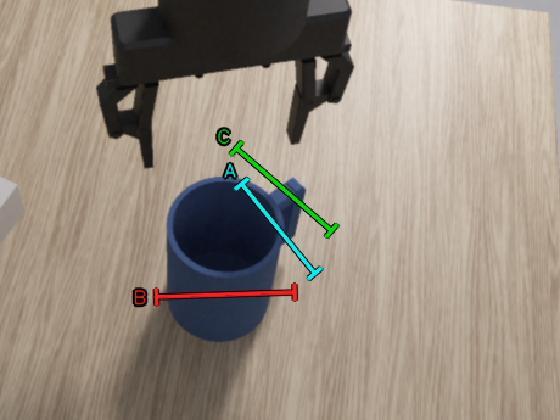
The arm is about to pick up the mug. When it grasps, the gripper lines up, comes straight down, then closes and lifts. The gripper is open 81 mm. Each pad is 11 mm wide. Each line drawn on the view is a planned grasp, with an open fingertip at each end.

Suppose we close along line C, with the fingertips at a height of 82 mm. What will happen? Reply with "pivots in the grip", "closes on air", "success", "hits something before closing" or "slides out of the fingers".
closes on air
